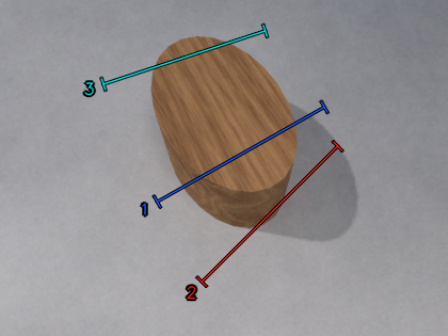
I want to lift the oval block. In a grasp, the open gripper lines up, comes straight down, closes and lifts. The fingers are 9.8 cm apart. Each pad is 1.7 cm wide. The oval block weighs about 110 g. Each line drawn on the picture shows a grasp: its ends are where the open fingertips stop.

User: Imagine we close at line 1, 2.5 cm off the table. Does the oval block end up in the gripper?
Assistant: Yes
